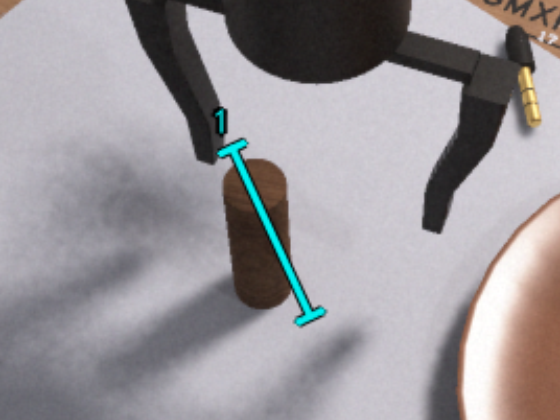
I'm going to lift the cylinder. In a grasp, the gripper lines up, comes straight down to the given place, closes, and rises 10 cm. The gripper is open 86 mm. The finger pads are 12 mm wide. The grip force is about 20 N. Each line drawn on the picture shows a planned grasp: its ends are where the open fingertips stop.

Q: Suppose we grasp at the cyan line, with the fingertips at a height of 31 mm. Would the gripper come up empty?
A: No.
